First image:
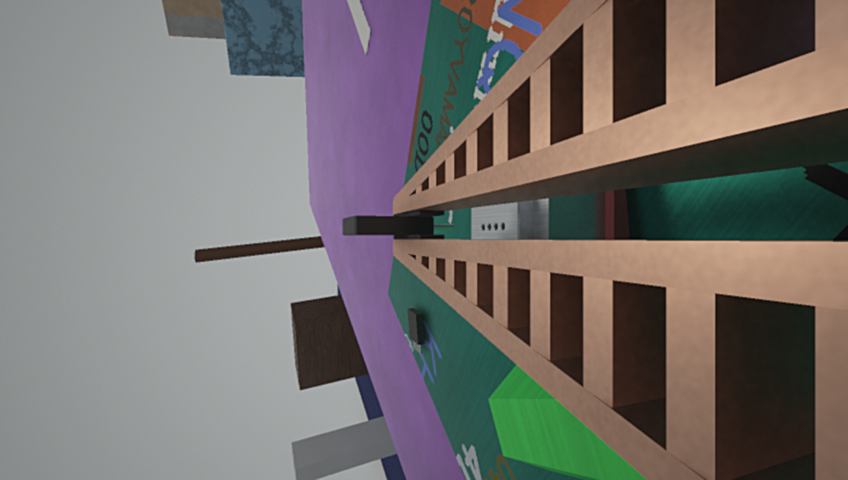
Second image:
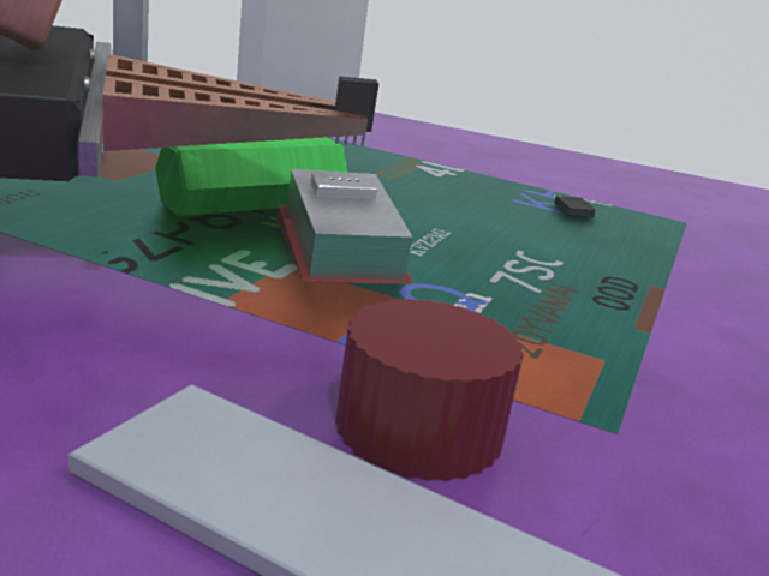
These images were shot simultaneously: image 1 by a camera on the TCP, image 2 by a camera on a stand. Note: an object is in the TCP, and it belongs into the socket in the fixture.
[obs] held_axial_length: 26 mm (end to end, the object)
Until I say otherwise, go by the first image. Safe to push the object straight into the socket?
Yes. It's lined up and straight, so guide it straight in.
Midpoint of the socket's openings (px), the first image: [492, 226]
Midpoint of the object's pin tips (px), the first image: [444, 227]
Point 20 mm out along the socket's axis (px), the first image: [427, 226]
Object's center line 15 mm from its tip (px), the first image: [391, 226]
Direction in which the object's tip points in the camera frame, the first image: [0.93, 0.00, 0.37]
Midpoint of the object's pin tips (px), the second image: [349, 144]
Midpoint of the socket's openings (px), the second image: [344, 179]
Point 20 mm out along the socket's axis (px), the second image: [351, 133]
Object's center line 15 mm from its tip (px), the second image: [355, 108]
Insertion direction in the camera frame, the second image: [-0.16, 0.86, 0.48]
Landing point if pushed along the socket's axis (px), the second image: [344, 179]
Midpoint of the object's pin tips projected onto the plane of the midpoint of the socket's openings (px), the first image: [492, 227]
